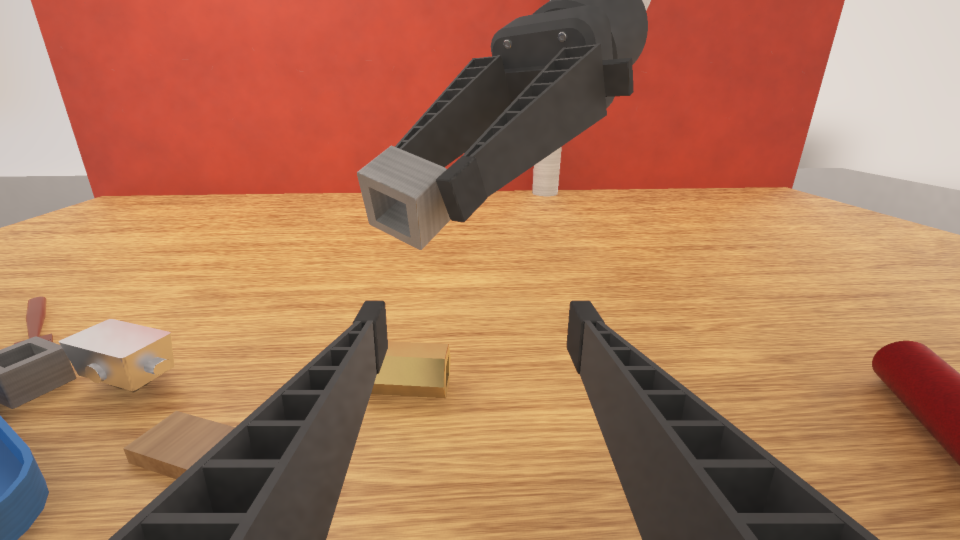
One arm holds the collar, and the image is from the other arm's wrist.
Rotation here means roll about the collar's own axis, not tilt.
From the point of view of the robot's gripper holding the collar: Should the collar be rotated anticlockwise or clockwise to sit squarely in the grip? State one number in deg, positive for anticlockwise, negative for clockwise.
-20
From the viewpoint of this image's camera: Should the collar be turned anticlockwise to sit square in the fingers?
yes
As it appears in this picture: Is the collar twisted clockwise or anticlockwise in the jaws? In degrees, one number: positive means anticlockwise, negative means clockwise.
-20
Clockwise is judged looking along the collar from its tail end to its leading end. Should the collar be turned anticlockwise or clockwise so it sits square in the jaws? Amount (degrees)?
clockwise, 20°
